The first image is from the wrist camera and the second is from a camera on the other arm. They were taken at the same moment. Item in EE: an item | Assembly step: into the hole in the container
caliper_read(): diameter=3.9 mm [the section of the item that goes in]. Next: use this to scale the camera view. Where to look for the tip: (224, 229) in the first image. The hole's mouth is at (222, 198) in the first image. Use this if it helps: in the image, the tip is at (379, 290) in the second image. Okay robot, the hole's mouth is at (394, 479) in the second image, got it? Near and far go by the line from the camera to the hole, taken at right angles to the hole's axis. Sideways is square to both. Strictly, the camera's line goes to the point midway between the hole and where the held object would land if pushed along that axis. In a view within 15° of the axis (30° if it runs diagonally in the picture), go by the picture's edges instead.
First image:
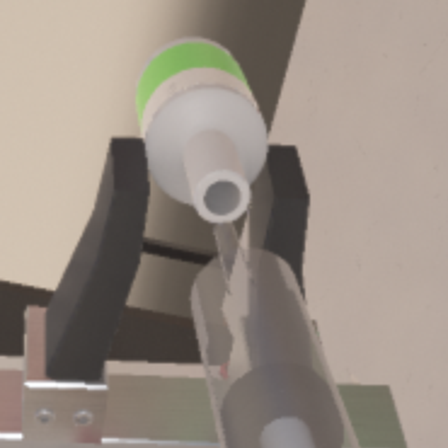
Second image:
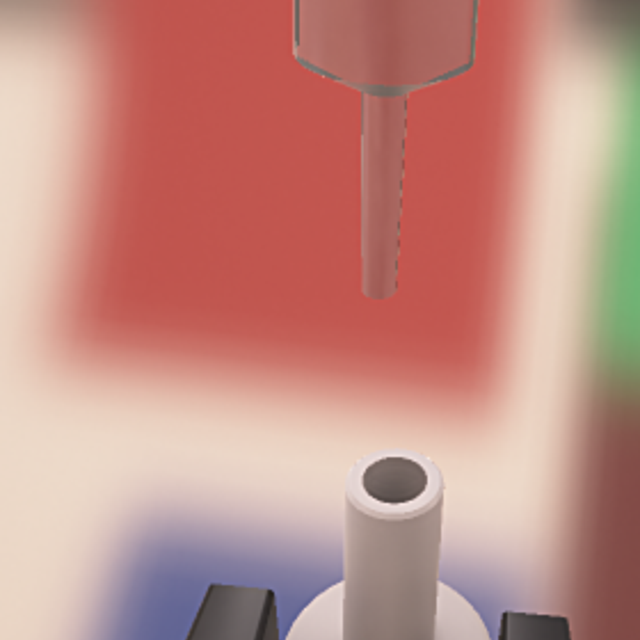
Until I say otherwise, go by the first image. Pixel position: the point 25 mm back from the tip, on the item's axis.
(246, 304)
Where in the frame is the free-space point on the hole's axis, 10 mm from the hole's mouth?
(229, 221)
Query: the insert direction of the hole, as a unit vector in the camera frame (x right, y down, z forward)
[0.00, -0.55, 0.84]
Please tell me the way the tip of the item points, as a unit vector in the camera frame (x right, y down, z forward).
[0.00, -0.55, 0.83]
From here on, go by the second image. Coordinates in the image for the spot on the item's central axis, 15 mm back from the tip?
(383, 139)
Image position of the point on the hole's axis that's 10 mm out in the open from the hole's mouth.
(398, 394)
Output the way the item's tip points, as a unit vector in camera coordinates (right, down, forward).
[-0.06, 0.92, 0.39]
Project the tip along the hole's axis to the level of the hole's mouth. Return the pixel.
(374, 458)
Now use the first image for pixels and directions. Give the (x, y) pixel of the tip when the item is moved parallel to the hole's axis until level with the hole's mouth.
(210, 182)
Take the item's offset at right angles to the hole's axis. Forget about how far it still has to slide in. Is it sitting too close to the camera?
Yes
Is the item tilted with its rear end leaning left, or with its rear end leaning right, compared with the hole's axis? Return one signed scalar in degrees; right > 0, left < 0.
0
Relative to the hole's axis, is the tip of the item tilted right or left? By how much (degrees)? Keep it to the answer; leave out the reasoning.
0 degrees
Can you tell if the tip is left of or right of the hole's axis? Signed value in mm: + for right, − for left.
-1
